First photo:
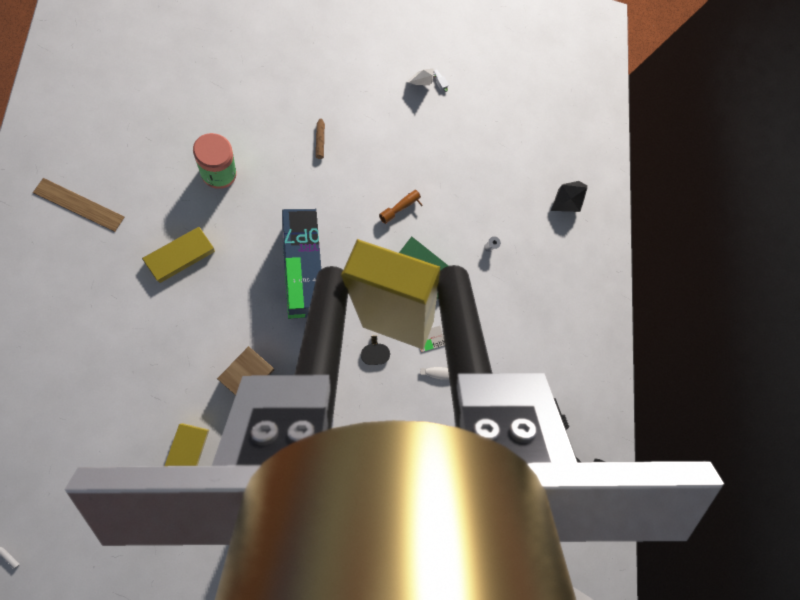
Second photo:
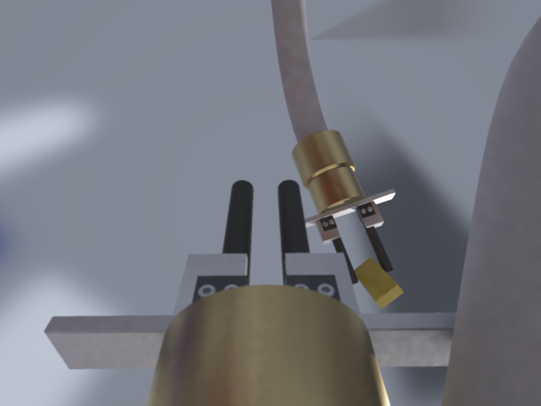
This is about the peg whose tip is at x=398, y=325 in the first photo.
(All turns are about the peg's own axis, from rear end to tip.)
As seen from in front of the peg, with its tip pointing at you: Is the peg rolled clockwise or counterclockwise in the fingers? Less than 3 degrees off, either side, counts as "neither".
counterclockwise
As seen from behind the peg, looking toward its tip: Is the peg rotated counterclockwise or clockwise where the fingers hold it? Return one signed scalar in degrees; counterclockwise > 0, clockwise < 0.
-22
